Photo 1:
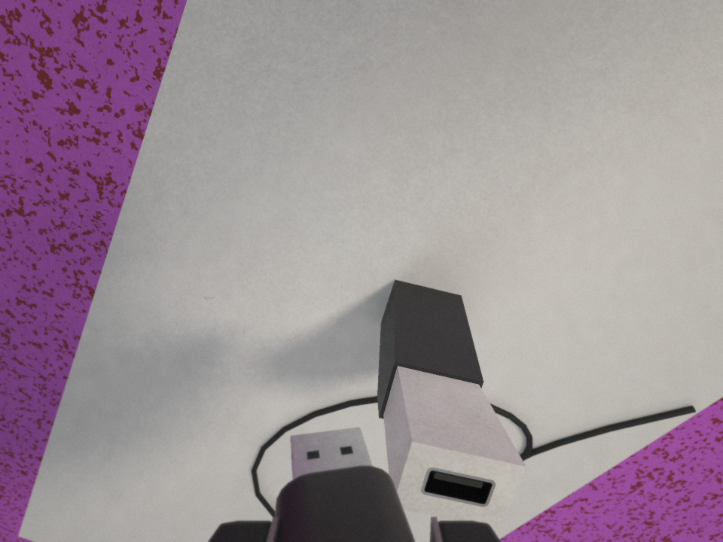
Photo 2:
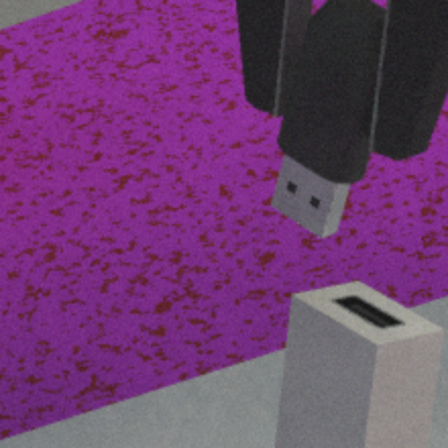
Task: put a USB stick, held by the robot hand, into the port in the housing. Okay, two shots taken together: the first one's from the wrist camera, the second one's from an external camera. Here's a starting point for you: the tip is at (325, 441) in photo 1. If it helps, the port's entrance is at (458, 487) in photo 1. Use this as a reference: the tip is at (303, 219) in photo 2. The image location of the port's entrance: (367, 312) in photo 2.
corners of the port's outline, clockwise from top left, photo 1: (430, 469), (493, 483), (485, 504), (423, 491)
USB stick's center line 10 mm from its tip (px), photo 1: (333, 484)
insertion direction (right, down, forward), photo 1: [0.00, -0.22, 0.98]
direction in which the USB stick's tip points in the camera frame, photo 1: [-0.20, -0.25, 0.95]
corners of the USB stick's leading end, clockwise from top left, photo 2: (269, 206), (285, 199), (337, 232), (321, 239)
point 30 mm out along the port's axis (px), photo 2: (389, 141)
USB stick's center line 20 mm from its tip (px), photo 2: (331, 120)
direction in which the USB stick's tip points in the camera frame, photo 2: [-0.29, 0.75, 0.59]
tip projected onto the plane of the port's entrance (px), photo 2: (300, 247)
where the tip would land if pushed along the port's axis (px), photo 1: (328, 423)
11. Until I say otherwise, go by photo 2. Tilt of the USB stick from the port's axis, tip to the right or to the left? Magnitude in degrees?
left, 8.2°
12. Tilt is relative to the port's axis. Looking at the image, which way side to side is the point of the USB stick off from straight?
Left
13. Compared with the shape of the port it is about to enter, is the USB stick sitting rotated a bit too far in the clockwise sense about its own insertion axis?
No
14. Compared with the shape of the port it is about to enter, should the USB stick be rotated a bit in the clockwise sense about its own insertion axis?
Yes
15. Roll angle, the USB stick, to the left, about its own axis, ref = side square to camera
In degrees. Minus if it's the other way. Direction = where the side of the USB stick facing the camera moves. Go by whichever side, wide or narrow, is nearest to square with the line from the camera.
30.9
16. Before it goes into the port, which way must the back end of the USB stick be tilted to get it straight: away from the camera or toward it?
The back end must be tilted 8.5° away from the camera.
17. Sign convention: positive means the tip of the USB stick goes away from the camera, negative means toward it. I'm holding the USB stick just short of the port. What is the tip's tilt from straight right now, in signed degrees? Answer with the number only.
8.5
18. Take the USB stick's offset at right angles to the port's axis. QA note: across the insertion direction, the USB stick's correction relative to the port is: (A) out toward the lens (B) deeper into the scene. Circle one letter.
A
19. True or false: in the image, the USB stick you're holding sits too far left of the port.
True
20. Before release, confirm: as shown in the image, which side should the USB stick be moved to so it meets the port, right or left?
Right
